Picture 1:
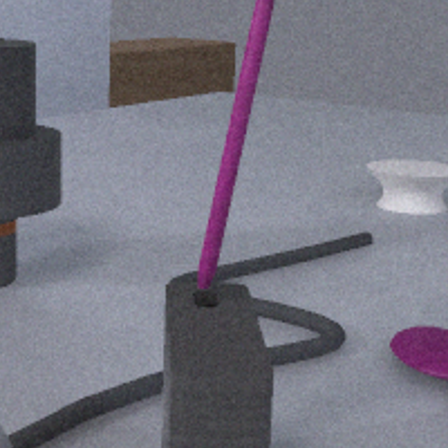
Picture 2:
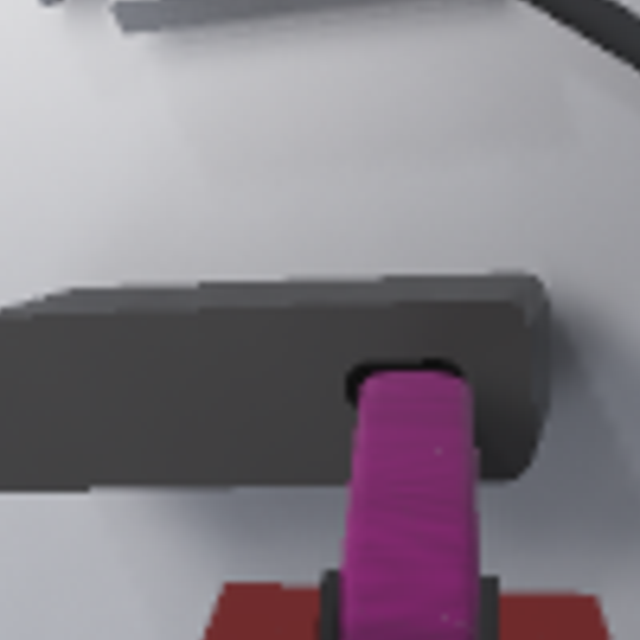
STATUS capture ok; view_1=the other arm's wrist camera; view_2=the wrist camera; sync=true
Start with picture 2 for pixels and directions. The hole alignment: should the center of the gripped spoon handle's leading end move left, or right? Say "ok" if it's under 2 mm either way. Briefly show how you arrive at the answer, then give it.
Leading end at (416, 383), hole at (405, 386)
Gap along the axis ≈ 2.4 mm
Pushed straight in, it lands at (419, 380)
Its miss has a component of 13.6 px right
Scale that way ≈ 10.34 px/mm
Offset = 13.6 / 10.34 = 1.3 mm
Final answer: ok
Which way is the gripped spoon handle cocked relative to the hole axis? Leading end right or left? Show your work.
Leading end at (416, 383)
50 mm back along its center line: (410, 577)
If it were straight, that would be at (347, 459)
The difference has a component of 60.7 px right
At about 13.51 px/mm, that's 60.7 / 13.51 = 4.5 mm
Its rear end leans asin(4.5 / 50) = 5° that way, so its leading end points left
Final answer: left
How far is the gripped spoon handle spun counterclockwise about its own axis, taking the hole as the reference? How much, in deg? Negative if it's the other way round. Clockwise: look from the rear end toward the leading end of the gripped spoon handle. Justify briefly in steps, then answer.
Across its leading end, its midline runs from (384, 382) to (449, 384)
Matched to the hole, that would run from (384, 384) to (449, 381)
So it's rolled about 4° clockwise
Final answer: -4
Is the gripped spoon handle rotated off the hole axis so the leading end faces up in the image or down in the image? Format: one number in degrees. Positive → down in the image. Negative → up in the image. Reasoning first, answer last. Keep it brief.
Leading end at (416, 383)
50 mm back along its center line: (410, 577)
If it were straight, that would be at (347, 459)
The difference has a component of 119.6 px down in the image
At about 13.4 px/mm, that's 119.6 / 13.4 = 8.9 mm
Its rear end leans asin(8.9 / 50) = 10° that way, so its leading end points up in the image
Final answer: -10
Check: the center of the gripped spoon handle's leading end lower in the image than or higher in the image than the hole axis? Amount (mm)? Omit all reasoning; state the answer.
higher, 0.6 mm
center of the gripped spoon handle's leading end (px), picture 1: (203, 286)
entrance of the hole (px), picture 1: (205, 299)
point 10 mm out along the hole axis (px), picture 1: (207, 252)
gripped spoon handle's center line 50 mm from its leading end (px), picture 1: (254, 48)
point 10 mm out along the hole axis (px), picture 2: (394, 398)
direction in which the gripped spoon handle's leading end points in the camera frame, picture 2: [0.00, -0.35, 0.94]
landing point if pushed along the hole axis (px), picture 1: (202, 297)
